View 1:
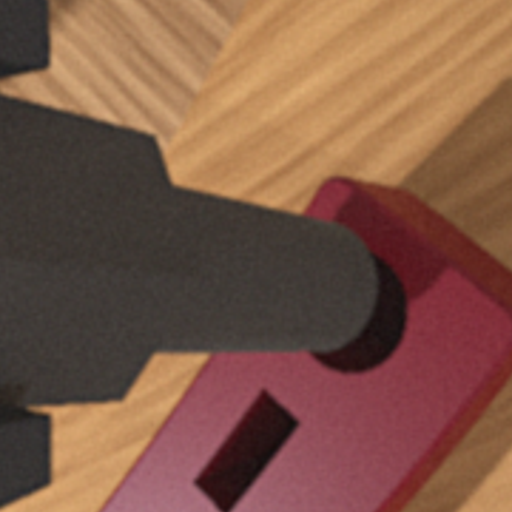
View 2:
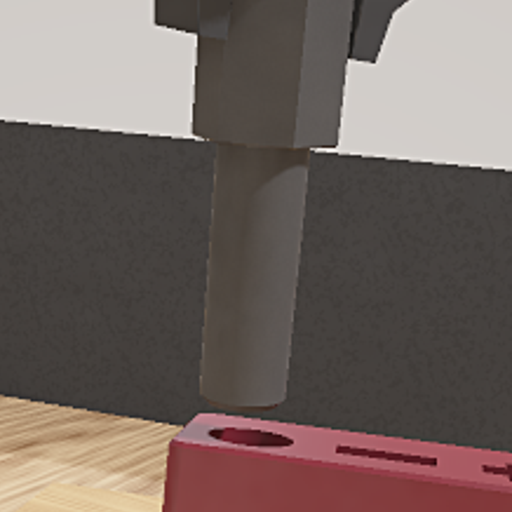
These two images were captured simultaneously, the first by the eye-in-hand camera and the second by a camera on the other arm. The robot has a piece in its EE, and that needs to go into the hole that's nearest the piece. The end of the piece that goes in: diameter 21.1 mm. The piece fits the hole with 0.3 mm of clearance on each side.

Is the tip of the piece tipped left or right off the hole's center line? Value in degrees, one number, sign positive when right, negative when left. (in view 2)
1.7
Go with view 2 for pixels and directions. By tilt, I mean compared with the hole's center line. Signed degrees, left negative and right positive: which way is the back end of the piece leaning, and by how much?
-1.7°
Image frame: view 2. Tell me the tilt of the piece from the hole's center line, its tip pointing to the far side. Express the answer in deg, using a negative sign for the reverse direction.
6.0
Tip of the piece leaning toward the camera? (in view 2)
No
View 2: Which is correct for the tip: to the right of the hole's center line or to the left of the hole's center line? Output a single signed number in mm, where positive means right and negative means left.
-3.2
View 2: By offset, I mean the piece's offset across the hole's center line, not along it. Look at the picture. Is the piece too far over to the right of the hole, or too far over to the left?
left
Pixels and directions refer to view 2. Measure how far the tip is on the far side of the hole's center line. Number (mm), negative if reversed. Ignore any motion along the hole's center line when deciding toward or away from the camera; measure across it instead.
-3.3
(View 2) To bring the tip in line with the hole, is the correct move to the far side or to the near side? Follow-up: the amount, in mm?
far side, 3.3 mm
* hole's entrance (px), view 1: (349, 311)
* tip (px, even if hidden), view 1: (324, 286)
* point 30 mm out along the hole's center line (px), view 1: (278, 322)
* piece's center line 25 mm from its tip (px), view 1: (246, 278)
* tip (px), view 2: (241, 402)
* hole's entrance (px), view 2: (250, 437)
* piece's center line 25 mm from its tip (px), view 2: (250, 298)
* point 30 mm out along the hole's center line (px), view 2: (265, 314)
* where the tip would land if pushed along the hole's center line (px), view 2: (237, 438)
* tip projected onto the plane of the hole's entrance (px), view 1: (343, 284)
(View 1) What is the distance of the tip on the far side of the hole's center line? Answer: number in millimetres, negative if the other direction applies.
0.7
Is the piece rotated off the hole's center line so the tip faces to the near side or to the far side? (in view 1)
near side
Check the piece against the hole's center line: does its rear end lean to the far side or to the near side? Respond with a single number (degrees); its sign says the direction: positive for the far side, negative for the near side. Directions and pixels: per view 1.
3.8
